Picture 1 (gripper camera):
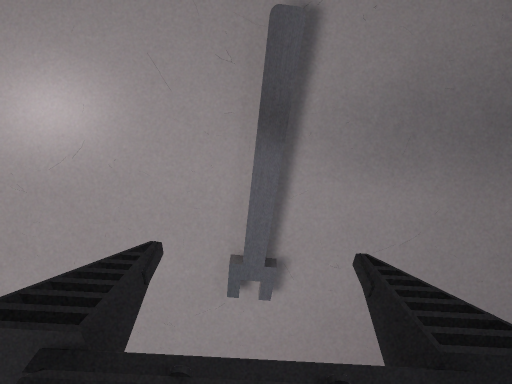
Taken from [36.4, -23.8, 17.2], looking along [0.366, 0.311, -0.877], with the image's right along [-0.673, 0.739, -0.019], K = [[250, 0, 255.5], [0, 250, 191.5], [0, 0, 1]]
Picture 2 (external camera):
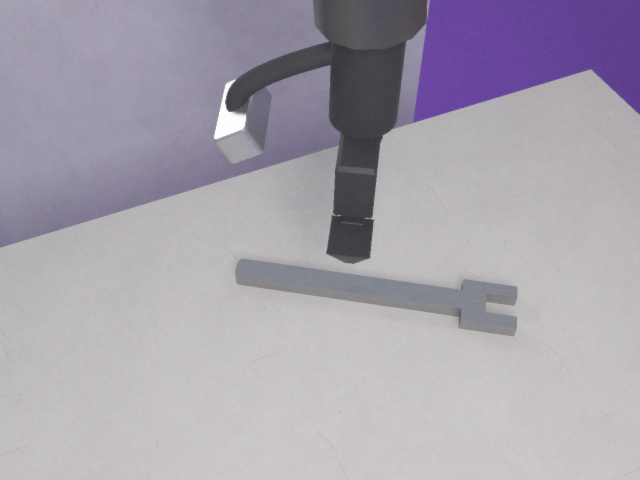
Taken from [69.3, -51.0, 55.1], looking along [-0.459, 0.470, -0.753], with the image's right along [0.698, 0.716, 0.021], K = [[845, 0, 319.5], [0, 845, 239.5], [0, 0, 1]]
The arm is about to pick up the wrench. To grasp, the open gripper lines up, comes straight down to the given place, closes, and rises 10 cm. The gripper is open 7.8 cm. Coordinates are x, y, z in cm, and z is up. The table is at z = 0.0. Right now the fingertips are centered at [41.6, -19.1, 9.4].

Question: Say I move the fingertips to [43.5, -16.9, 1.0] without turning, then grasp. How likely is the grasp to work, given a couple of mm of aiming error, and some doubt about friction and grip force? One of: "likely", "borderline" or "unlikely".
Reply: borderline
